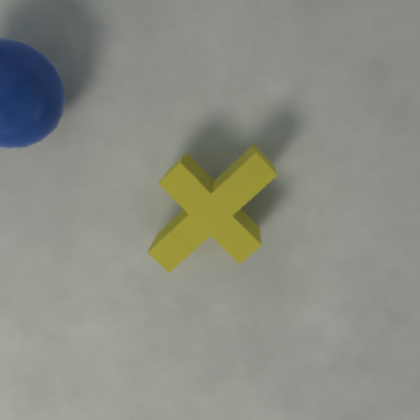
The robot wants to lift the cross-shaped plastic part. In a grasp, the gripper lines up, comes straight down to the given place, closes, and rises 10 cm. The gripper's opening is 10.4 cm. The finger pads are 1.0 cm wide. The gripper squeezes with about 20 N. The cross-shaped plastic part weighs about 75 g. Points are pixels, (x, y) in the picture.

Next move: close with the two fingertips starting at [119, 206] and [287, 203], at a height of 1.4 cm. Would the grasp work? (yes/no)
yes
